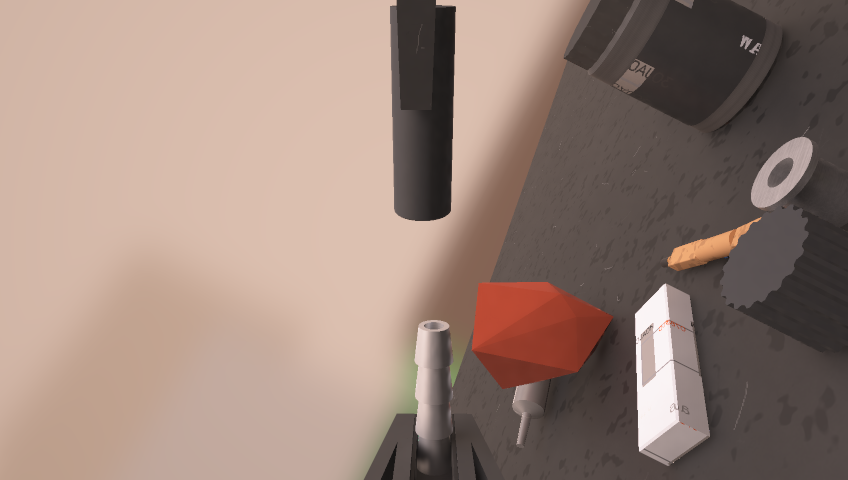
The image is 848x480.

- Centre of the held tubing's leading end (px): (422, 210)
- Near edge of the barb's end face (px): (434, 331)
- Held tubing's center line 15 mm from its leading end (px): (422, 128)
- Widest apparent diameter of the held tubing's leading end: 56 px
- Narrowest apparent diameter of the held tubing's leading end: 21 px
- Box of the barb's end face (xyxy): [418, 320, 449, 331]
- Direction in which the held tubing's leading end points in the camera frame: [0.00, 0.91, 0.42]
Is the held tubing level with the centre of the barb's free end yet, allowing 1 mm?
No
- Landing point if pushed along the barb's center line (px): (423, 319)
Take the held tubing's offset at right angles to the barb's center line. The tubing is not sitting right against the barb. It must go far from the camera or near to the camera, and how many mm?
Near to the camera, by 3.0 mm.
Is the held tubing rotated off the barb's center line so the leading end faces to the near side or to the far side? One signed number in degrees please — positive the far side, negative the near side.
+11
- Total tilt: 11 degrees
